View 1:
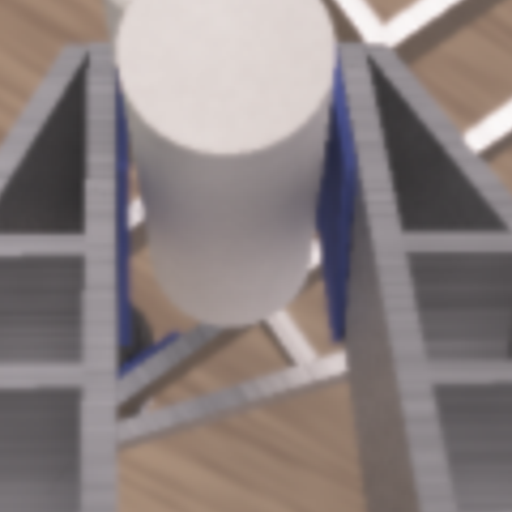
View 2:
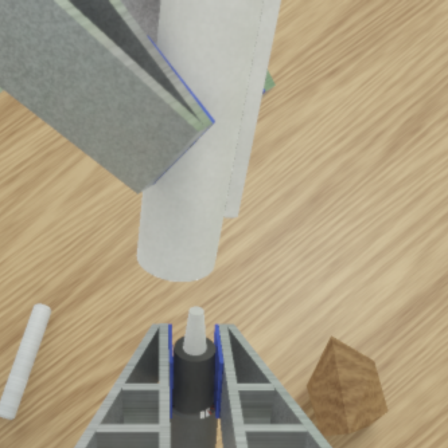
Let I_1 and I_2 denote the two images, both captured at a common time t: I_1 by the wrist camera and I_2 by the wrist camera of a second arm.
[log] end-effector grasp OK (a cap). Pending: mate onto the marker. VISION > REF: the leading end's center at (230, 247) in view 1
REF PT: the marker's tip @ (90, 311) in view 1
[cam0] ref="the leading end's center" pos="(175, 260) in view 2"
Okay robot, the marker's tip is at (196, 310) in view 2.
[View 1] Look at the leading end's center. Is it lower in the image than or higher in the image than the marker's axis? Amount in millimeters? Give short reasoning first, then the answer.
Leading end at (230, 247), marker at (90, 311)
Gap along the axis ≈ 20.1 mm
Pushed straight on, it lands at (220, 287)
Its miss has a component of 25.1 px toward the top of the picture
Scale that way ≈ 10.41 px/mm
Offset = 25.1 / 10.41 = 2.4 mm
Answer: Higher, 2.4 mm
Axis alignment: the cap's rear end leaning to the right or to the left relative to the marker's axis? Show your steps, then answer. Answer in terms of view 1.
Leading end at (230, 247)
30 mm back along its center line: (228, 137)
If it were straight, that would be at (252, 169)
The difference has a component of 23.7 px to the left
At about 13.84 px/mm, that's 23.7 / 13.84 = 1.7 mm
Its rear end leans asin(1.7 / 30) = 3° that way, so its leading end points to the right
Answer: Left
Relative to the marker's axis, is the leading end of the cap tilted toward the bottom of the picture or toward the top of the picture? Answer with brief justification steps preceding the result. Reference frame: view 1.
Leading end at (230, 247)
30 mm back along its center line: (228, 137)
If it were straight, that would be at (252, 169)
The difference has a component of 32.9 px toward the top of the picture
At about 13.5 px/mm, that's 32.9 / 13.5 = 2.4 mm
Its rear end leans asin(2.4 / 30) = 5° that way, so its leading end points toward the bottom of the picture
Answer: Down
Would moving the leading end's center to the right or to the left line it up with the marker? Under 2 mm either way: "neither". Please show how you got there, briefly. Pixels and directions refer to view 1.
Leading end at (230, 247), marker at (90, 311)
Gap along the axis ≈ 20.1 mm
Pushed straight on, it lands at (220, 287)
Its miss has a component of 129.0 px to the right
Scale that way ≈ 10.47 px/mm
Offset = 129.0 / 10.47 = 12.3 mm
Answer: Left
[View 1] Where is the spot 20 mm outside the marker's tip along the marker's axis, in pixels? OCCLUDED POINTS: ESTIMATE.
(87, 275)
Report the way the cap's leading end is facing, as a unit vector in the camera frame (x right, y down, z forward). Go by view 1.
[0.03, 0.36, 0.93]
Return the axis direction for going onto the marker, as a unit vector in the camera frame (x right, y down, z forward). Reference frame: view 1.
[-0.02, 0.28, 0.96]
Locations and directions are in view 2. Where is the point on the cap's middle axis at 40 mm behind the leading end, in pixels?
(208, 22)
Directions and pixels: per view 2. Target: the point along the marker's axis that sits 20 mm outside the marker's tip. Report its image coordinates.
(200, 229)
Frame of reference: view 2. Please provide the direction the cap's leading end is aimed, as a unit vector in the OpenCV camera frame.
[-0.11, 0.78, 0.61]
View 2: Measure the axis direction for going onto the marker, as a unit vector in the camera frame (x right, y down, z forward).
[-0.02, 0.79, 0.62]
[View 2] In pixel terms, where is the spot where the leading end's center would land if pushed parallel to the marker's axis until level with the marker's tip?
(173, 345)
